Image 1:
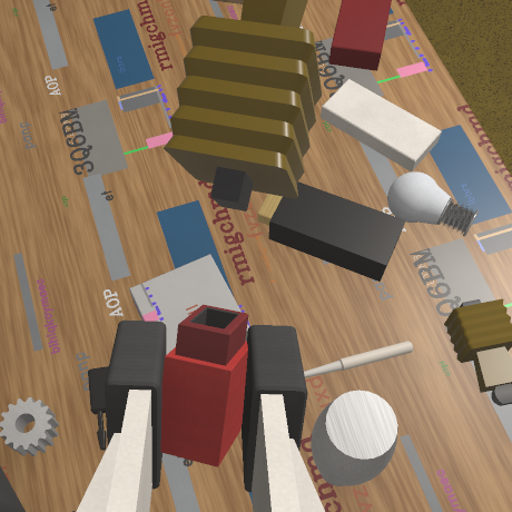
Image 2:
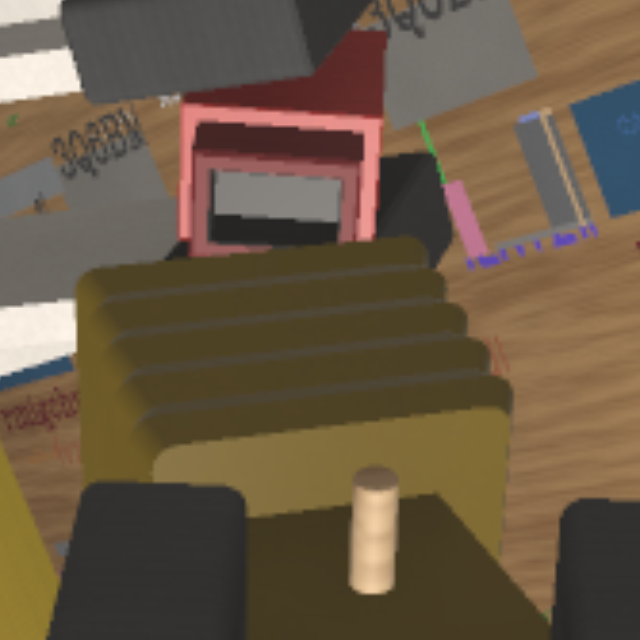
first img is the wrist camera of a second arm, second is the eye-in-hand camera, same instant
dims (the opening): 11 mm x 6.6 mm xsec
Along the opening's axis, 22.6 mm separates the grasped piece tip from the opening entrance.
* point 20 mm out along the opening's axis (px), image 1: [227, 217]
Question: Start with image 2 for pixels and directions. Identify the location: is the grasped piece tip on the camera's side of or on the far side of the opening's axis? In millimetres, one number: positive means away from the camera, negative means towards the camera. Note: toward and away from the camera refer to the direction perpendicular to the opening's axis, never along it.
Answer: +0.6
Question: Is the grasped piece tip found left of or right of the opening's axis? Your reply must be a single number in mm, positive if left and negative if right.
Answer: +1.6
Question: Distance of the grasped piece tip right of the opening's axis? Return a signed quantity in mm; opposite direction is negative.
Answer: -1.6
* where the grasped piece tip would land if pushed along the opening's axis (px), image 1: [214, 320]
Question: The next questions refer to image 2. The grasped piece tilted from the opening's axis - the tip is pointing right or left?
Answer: left
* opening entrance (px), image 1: [215, 317]
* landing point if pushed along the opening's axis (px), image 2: [255, 214]
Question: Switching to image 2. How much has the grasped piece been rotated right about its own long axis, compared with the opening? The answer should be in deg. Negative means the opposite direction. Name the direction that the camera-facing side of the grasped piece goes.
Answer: -2
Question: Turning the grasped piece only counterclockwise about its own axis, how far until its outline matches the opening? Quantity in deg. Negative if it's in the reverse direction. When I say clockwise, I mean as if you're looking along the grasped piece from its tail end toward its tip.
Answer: -2
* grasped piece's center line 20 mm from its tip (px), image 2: [300, 478]
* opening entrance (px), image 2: [274, 211]
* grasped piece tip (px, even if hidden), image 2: [237, 339]
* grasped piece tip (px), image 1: [229, 204]
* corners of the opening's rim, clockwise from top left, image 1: [190, 321], [207, 307], [238, 313], [223, 328]
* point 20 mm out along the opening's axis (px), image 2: [260, 320]
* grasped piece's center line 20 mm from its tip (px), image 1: [253, 98]
